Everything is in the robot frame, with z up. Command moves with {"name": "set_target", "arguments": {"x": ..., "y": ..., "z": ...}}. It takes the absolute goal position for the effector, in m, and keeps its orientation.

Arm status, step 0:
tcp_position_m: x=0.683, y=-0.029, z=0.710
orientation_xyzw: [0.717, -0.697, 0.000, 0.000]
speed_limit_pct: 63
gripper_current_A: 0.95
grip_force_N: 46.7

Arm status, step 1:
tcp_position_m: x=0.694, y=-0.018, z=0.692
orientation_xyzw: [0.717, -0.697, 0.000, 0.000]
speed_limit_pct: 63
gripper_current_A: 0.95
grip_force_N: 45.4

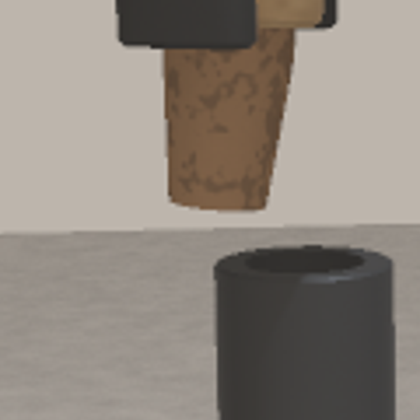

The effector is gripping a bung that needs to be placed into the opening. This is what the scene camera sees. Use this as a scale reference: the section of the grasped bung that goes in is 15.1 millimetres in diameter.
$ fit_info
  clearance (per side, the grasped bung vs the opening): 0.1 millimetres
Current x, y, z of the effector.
x=0.694, y=-0.018, z=0.692
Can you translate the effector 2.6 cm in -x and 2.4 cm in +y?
{"name": "set_target", "arguments": {"x": 0.668, "y": 0.006, "z": 0.692}}
